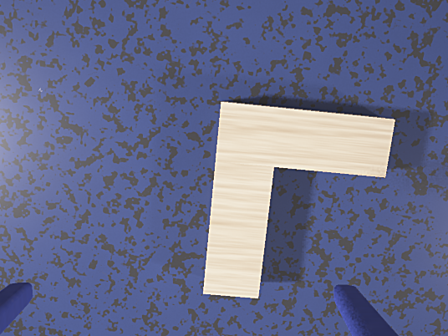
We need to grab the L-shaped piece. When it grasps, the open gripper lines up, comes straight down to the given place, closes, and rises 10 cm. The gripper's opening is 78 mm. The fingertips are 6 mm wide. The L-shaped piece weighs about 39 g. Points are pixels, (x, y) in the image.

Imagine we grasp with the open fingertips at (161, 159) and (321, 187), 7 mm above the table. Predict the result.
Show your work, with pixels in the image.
Way in: clear.
The fingers overlap it by 10 mm from their tips.
Width at the pads: 26 mm
Once gripped, the pads press on it about 5° from head-on.
Weight: about 39 g
Center of mass: (271, 178), 14 mm horizontally from the middle of where it's gripped
The pads can hold that.
Answer: It's held firmly, and lifts cleanly.
